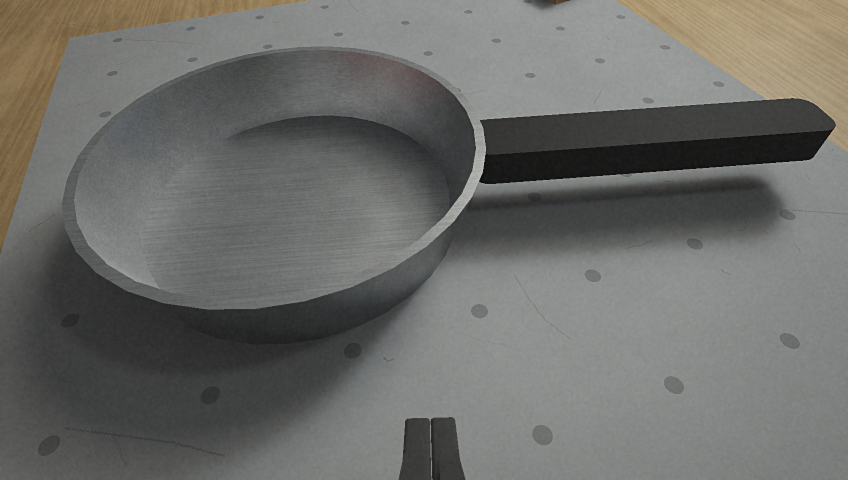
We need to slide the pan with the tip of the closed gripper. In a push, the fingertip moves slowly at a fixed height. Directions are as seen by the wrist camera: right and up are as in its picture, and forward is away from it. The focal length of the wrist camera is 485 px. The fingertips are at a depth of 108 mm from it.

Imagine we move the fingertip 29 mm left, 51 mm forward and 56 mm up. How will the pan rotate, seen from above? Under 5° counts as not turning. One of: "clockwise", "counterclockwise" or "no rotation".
no rotation
